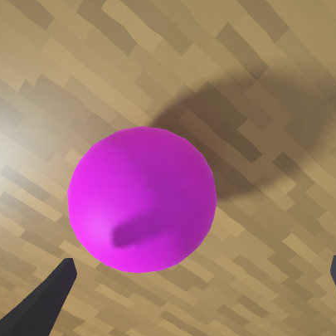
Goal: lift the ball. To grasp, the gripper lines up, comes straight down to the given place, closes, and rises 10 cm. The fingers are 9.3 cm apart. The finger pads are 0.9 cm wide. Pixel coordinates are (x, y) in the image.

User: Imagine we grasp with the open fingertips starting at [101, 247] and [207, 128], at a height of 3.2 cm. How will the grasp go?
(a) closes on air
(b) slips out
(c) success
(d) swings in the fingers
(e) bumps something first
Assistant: c
